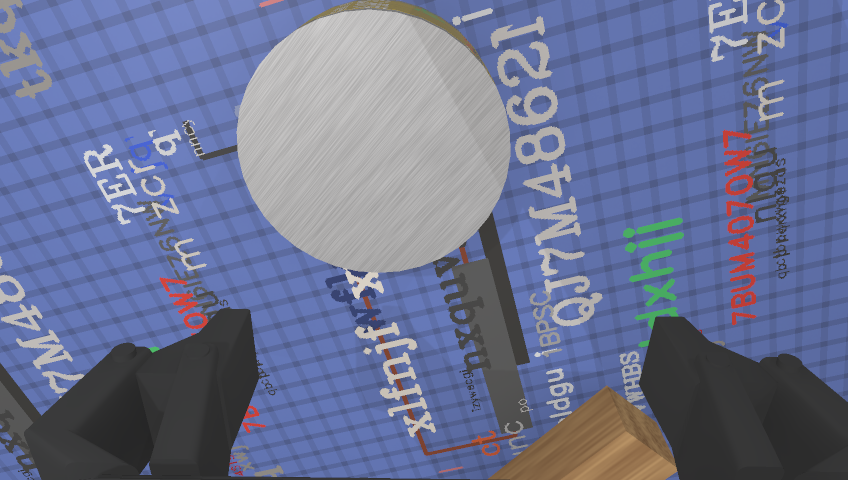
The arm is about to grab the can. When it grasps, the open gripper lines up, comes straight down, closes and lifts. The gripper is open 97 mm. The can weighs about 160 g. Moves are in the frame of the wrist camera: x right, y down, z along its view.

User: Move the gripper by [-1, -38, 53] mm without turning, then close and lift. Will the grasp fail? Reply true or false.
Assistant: true

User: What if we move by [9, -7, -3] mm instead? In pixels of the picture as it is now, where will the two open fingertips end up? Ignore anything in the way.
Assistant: [287, 320] and [686, 327]

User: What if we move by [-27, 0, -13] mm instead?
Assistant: [115, 356] and [548, 363]

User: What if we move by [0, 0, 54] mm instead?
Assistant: [301, 316] and [586, 321]

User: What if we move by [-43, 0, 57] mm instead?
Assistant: [176, 315] and [459, 320]

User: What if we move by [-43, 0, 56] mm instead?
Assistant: [175, 315] and [458, 320]
